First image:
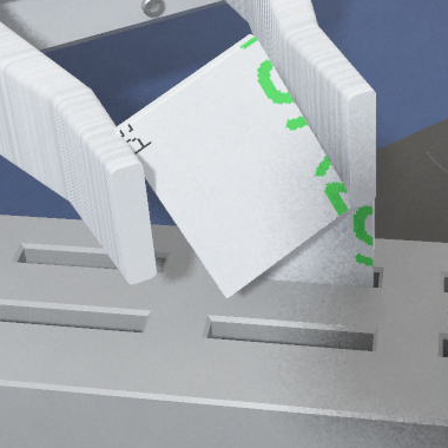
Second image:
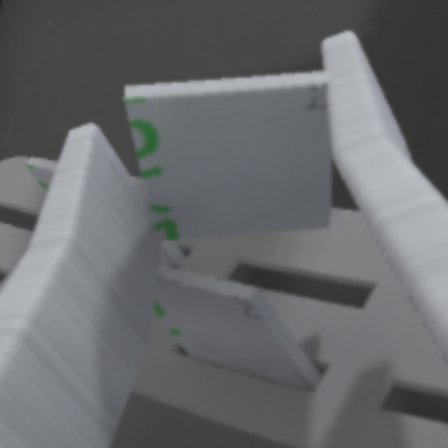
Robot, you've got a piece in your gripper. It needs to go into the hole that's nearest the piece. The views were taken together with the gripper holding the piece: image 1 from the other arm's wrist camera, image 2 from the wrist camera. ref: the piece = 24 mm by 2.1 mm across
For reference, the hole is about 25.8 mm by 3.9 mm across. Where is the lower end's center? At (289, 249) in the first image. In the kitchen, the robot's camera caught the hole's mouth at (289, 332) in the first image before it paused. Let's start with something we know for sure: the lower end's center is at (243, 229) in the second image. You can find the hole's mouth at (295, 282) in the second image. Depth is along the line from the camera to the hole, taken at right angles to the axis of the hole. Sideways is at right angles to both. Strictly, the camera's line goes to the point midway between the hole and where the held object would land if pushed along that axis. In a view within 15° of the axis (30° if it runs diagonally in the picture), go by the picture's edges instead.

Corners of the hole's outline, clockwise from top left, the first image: (211, 317), (373, 330), (372, 348), (206, 335)
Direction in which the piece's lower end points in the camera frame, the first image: [0.49, 0.79, 0.37]
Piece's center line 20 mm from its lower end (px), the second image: (234, 146)
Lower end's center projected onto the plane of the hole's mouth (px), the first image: (292, 323)
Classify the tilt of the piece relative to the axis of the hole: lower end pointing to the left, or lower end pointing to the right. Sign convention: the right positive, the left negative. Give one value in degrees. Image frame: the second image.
-14
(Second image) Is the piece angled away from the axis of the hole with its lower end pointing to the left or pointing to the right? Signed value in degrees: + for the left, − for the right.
14
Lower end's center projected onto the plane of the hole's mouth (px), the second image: (287, 293)
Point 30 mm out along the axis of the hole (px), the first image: (282, 176)
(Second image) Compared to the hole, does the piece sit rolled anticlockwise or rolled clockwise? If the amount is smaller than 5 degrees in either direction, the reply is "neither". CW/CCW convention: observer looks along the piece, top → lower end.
Anticlockwise
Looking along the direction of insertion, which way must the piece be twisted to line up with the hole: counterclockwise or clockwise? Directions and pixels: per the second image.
clockwise
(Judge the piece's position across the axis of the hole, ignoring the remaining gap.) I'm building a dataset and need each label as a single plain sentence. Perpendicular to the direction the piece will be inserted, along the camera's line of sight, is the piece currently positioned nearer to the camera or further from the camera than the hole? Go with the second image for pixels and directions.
It is positioned nearer to the camera.
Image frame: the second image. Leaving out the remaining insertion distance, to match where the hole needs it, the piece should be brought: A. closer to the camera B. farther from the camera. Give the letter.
B
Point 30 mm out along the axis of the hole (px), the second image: (204, 143)
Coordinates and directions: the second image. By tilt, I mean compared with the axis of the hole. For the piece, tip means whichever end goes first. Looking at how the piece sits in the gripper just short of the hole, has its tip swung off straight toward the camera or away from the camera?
Its tip has swung 22° away from the camera.
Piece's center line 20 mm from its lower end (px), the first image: (225, 147)
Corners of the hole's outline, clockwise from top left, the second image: (236, 259), (372, 285), (360, 307), (224, 278)
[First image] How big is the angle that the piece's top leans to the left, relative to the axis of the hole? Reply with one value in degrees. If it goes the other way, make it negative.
26
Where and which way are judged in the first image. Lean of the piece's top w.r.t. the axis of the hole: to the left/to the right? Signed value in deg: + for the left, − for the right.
26
